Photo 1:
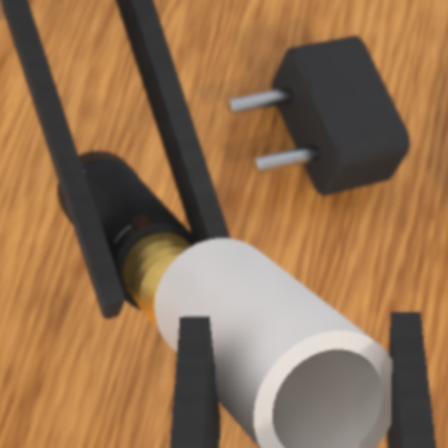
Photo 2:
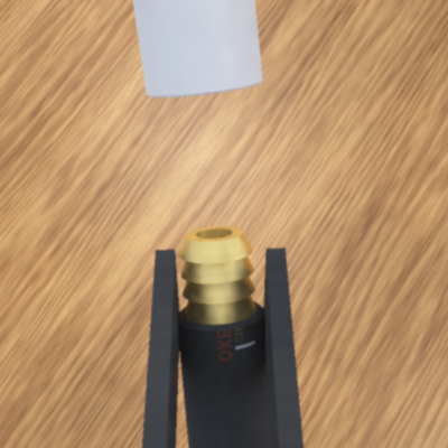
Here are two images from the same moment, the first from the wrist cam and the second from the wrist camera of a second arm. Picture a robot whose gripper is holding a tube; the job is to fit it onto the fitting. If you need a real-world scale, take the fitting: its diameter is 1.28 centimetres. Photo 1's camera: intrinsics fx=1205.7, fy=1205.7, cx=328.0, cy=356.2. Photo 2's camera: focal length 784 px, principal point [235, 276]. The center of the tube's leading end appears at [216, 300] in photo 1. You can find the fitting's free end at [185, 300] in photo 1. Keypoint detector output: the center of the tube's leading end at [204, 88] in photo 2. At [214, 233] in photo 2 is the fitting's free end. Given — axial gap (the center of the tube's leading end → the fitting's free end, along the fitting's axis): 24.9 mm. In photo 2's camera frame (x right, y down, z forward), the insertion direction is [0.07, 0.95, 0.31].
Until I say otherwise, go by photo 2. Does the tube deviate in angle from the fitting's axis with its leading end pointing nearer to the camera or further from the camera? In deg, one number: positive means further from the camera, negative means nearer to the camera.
+1
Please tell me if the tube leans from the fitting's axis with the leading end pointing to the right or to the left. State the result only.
right
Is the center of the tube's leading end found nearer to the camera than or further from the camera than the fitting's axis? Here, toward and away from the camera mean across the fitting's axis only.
nearer
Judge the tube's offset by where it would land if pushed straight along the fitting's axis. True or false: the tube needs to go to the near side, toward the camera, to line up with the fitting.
False
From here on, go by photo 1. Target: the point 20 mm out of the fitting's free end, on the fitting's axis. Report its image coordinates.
[224, 349]
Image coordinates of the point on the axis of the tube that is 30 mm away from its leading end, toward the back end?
[306, 384]
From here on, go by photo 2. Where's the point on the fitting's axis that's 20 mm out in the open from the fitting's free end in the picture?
[205, 114]
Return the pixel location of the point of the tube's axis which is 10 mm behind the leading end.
[196, 18]
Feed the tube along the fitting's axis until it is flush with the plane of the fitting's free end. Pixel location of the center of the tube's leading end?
[216, 249]
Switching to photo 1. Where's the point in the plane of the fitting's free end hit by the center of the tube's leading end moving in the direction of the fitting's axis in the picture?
[167, 243]
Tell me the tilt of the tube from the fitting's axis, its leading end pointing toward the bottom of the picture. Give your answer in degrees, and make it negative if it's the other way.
+1
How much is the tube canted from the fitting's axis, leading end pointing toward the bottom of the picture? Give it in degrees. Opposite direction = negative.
+1
